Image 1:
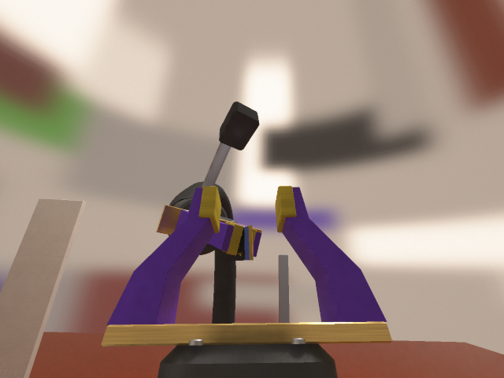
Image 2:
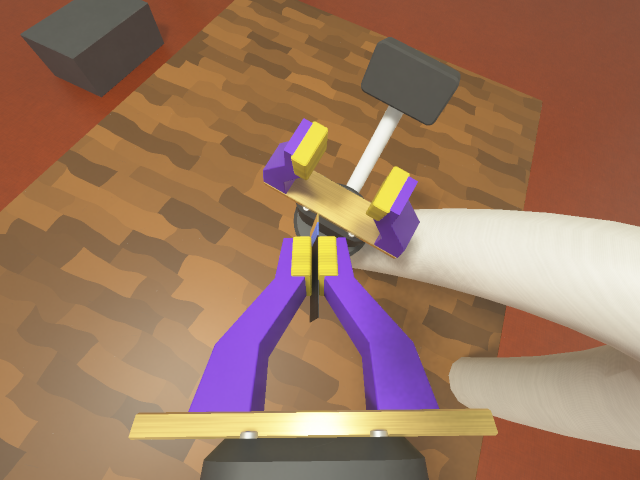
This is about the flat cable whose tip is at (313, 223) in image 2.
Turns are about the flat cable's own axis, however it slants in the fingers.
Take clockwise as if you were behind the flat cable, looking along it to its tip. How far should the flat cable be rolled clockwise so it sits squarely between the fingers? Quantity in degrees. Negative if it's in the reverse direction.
-10.5

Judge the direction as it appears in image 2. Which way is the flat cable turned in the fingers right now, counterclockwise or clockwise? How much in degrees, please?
10.5° clockwise

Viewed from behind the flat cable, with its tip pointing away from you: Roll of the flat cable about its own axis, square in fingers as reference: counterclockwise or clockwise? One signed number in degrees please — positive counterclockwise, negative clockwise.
-10.5

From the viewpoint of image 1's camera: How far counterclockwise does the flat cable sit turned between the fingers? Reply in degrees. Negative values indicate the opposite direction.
+10.5
